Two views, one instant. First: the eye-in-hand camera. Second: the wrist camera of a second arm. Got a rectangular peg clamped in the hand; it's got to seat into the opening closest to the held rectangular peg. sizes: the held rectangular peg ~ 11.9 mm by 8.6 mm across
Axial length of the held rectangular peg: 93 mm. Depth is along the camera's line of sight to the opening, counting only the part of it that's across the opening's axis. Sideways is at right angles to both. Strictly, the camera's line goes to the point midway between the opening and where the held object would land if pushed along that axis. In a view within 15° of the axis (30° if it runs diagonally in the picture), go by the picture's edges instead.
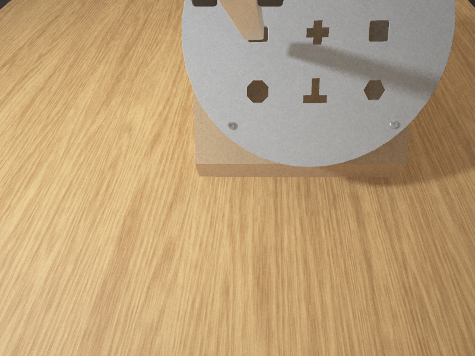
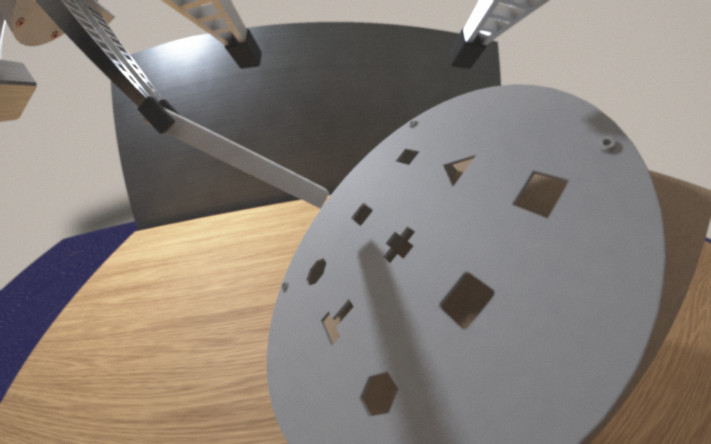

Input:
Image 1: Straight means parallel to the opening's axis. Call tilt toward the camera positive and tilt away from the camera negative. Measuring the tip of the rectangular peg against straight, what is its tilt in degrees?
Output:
-10°

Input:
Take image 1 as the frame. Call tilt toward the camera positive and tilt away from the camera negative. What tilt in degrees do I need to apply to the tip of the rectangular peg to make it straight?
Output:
+10°

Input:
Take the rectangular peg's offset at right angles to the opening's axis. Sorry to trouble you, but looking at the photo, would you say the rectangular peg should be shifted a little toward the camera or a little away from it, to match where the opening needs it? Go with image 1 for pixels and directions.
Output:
away

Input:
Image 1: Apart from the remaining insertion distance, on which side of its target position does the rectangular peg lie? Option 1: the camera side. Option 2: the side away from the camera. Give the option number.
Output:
1

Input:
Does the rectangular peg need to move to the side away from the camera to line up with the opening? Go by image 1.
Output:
Yes

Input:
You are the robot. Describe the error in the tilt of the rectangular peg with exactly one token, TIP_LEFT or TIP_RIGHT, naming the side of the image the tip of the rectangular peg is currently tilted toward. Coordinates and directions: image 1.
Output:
TIP_RIGHT

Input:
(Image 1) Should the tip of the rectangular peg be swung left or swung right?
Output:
It should be swung left.

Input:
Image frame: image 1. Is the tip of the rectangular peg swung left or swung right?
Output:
It's swung right.

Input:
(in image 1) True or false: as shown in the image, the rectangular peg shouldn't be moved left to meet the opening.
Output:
True

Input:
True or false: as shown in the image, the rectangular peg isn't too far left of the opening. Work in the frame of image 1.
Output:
False
